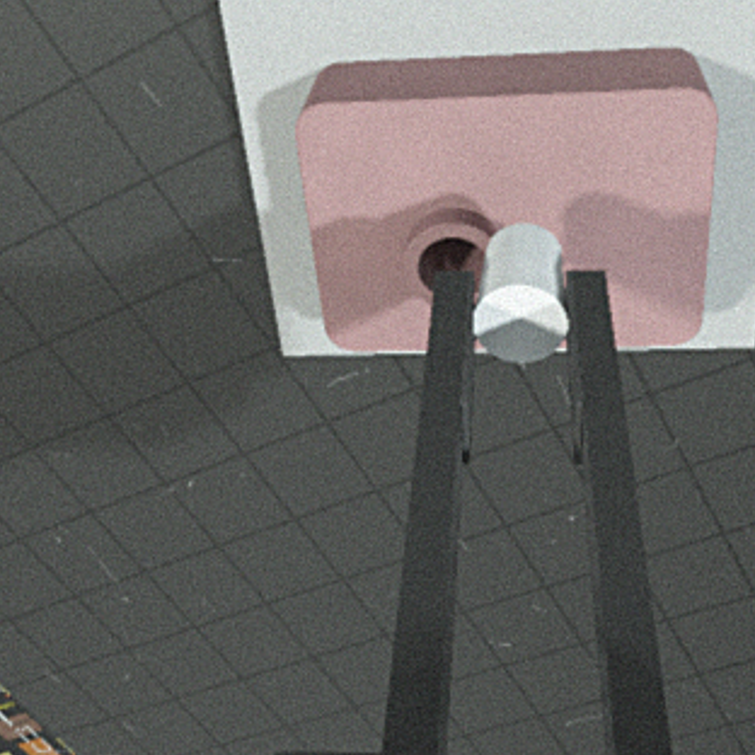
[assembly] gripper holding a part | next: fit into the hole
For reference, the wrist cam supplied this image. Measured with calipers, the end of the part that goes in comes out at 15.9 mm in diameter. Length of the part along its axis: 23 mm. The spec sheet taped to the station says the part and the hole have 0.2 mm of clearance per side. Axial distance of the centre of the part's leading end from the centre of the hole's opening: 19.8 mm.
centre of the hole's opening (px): [453, 268]
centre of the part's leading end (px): [524, 256]
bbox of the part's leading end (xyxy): [486, 223, 561, 287]
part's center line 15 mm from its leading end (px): [521, 298]
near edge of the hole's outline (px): [454, 237]
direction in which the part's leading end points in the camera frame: [0.11, -0.55, 0.83]
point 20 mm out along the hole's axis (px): [448, 319]
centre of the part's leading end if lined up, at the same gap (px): [448, 318]
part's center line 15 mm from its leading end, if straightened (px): [524, 297]
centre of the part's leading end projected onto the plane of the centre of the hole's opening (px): [523, 208]
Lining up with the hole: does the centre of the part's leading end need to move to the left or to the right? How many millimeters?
14.6 mm left
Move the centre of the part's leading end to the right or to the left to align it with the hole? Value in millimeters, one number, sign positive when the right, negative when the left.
-14.6
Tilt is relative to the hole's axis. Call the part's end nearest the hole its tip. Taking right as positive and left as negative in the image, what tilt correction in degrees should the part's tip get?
-2°
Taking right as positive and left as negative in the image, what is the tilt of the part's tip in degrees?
2°
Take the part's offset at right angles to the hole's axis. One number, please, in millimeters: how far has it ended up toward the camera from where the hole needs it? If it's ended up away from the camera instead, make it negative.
+15.8 mm
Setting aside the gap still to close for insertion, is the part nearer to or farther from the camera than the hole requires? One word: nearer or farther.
nearer
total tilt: 2 degrees
